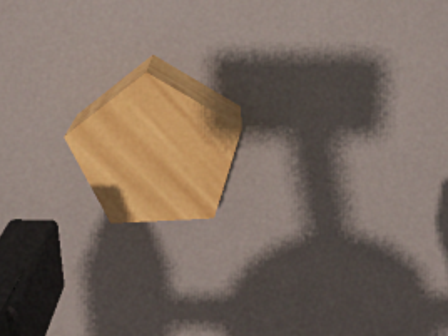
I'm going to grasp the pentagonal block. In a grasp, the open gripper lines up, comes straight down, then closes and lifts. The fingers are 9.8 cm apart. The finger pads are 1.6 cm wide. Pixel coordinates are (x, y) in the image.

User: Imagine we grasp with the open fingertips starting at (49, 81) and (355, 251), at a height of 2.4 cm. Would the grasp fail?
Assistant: Yes
